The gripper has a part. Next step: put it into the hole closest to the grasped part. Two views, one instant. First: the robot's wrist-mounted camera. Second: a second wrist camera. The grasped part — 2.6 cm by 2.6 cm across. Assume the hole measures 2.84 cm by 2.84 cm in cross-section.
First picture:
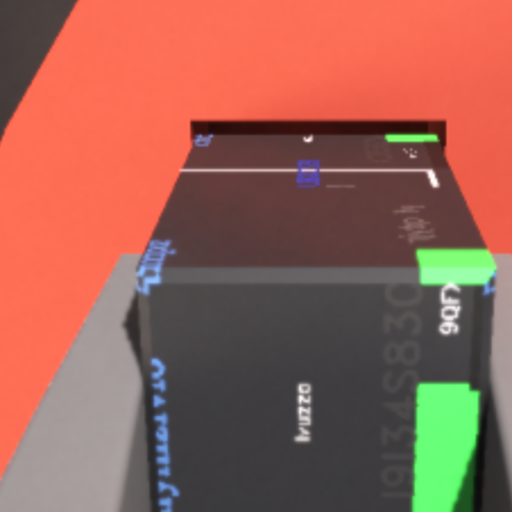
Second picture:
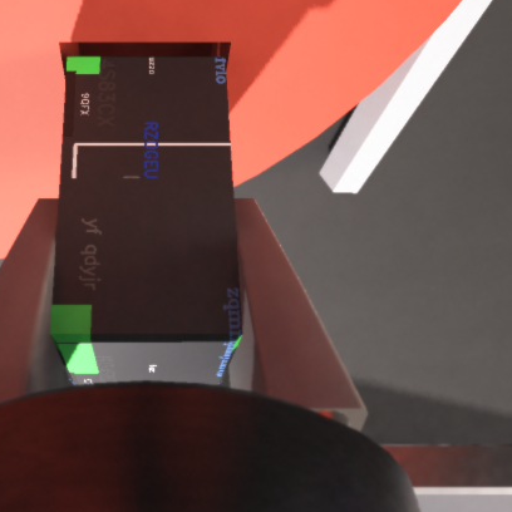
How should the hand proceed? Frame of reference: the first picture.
It's lined up and straight, so slide it straight in.
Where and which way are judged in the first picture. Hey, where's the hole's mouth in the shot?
(318, 244)
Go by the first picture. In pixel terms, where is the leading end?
(316, 248)
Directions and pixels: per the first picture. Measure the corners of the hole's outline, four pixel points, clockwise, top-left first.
(190, 119), (446, 119), (436, 360), (199, 360)
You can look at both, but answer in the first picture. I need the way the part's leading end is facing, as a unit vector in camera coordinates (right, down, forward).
[0.00, -0.38, 0.92]
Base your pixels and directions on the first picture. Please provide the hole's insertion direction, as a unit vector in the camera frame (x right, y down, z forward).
[0.00, -0.38, 0.92]
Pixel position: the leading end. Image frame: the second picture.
(146, 102)
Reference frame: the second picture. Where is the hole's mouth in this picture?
(145, 96)
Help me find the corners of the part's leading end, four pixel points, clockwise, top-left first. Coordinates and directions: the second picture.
(73, 56), (219, 56), (206, 140), (85, 140)
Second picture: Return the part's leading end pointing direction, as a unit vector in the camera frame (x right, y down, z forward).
[0.00, -0.91, 0.41]
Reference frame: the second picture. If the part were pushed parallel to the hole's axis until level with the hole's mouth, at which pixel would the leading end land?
(146, 96)
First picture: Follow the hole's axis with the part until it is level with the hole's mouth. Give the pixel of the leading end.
(316, 245)
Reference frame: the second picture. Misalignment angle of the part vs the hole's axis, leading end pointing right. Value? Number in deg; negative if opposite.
0
